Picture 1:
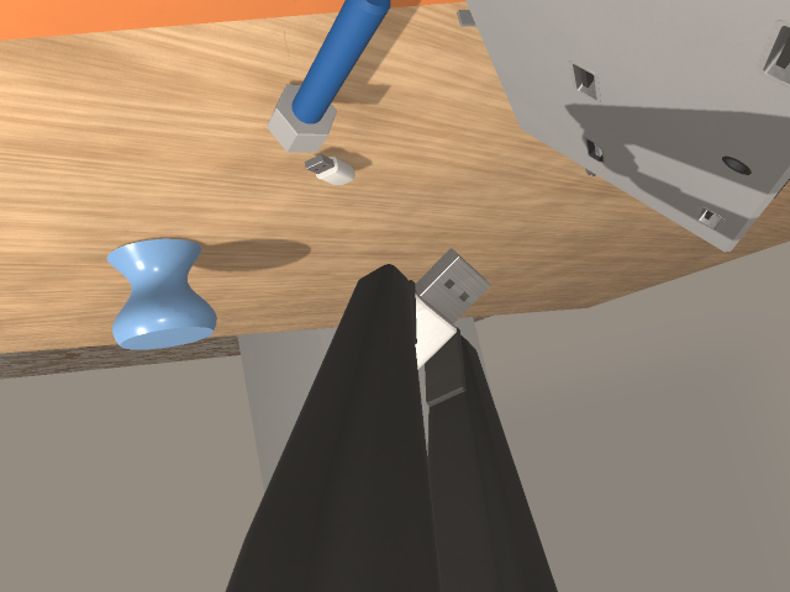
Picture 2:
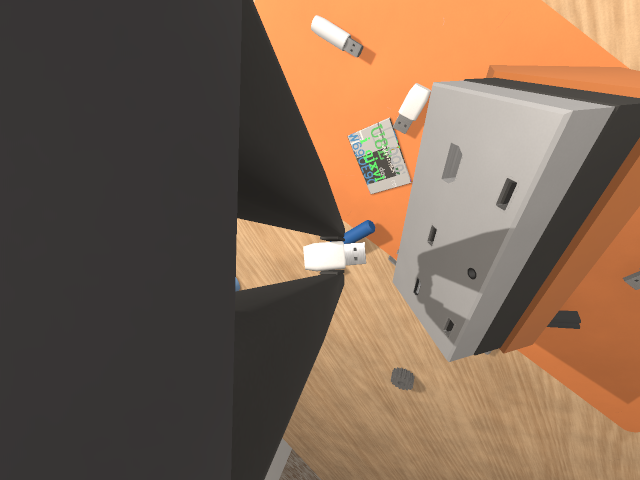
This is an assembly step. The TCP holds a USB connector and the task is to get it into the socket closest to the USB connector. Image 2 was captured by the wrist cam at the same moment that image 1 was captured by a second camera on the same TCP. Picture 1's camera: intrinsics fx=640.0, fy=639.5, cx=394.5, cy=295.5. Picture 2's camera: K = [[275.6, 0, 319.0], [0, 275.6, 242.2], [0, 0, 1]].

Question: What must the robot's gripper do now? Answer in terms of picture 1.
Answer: Tilt the USB connector's back end 8.8° right and 3.1° toward the camera, pivoting on its tip. Turn it 37.3° clockwise, as seen from its back end. Move the USB connector 3.6 mm left and 1.1 mm away from the camera. Then guide it straight in.
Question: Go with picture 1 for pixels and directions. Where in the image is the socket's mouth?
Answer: [585, 82]
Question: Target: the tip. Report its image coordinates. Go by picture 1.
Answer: [471, 266]
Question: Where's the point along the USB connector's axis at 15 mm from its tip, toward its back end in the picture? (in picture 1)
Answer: [423, 315]
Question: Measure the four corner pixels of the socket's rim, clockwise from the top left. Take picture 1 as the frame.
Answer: [572, 62], [594, 74], [597, 100], [577, 89]
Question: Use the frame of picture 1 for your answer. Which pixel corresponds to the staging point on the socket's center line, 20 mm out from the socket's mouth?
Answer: [528, 160]
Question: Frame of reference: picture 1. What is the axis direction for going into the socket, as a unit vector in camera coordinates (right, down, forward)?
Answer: [0.58, -0.81, -0.11]
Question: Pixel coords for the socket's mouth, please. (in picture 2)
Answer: [431, 235]
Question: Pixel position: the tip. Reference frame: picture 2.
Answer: [364, 252]
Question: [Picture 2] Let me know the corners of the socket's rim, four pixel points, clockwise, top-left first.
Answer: [431, 224], [437, 229], [432, 246], [427, 241]
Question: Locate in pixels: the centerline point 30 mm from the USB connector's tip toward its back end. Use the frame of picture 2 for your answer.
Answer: [311, 257]
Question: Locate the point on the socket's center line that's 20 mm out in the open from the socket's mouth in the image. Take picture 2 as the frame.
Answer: [402, 241]
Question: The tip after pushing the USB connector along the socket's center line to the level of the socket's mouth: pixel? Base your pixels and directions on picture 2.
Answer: [435, 239]
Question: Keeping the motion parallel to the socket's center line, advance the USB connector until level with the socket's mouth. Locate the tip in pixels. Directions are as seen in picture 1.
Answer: [600, 90]
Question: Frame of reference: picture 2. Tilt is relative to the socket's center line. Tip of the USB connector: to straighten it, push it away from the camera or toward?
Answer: Away
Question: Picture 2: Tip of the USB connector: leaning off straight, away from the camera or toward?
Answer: Toward
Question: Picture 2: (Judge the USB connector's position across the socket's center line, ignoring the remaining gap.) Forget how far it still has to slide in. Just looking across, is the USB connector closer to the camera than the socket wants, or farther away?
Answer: closer
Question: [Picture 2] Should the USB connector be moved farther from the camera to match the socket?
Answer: Yes
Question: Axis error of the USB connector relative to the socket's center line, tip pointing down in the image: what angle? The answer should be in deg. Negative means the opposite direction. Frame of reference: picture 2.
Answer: 5.8
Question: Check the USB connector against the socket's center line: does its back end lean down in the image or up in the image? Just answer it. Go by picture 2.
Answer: up
